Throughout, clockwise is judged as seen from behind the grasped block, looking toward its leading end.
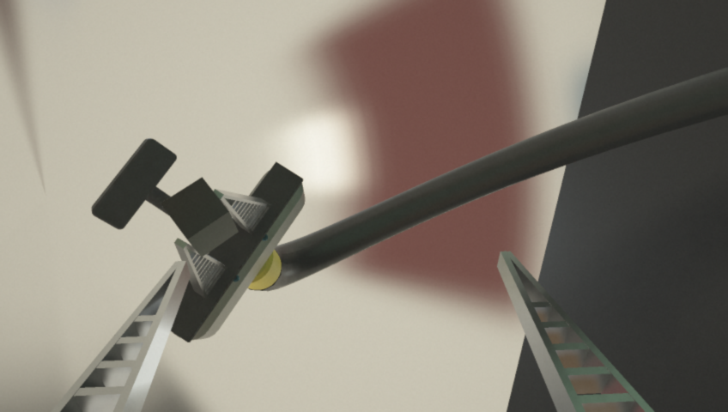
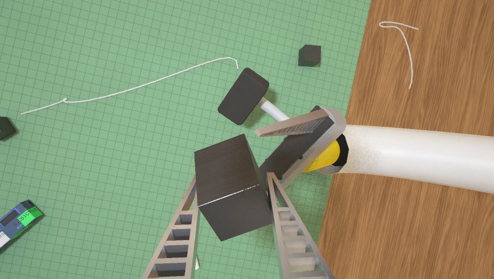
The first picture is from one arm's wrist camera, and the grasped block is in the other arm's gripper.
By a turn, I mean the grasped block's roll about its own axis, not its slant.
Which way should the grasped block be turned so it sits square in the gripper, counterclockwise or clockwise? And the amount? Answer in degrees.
clockwise, 18.4°
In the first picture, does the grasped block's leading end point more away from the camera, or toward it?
toward
